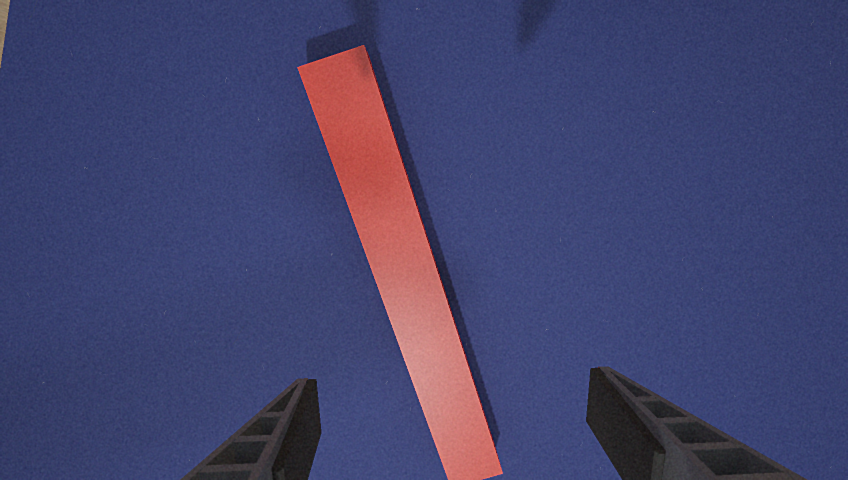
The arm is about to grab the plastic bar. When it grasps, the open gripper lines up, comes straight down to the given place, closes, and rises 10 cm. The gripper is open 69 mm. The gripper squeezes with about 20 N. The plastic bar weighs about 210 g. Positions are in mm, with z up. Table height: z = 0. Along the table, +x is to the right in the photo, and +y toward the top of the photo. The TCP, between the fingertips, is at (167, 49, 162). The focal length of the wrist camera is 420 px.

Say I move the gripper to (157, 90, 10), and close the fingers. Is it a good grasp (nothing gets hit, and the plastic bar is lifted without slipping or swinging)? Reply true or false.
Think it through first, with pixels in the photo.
Open fingertips: (350, 179) and (469, 176)
Their height above the table: 10 mm
Way in: a finger hits the plastic bar at (347, 196).
Answer: false

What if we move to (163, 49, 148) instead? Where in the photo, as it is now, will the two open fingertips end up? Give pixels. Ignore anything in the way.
(317, 375) and (556, 366)
